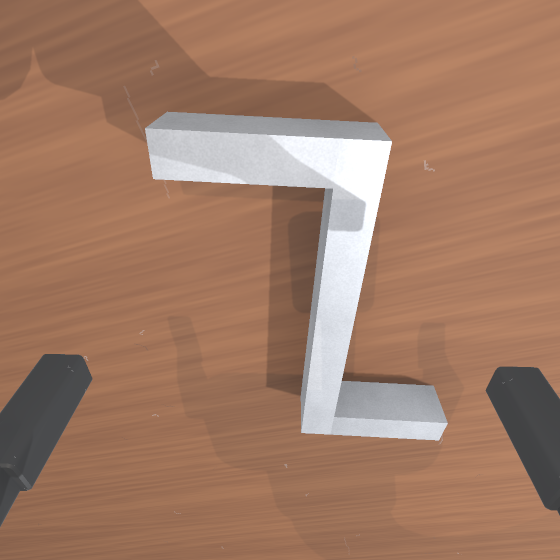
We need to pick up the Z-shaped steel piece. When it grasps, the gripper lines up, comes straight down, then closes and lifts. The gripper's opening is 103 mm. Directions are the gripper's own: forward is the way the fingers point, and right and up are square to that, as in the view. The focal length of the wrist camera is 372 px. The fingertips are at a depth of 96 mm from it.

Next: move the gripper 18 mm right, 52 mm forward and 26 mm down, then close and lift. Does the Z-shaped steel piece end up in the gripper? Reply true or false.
true

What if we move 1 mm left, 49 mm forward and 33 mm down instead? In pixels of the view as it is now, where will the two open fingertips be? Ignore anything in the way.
(162, 330) and (409, 336)

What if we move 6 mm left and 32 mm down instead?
(100, 436) and (435, 447)

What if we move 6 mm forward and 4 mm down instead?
(103, 361) and (475, 371)
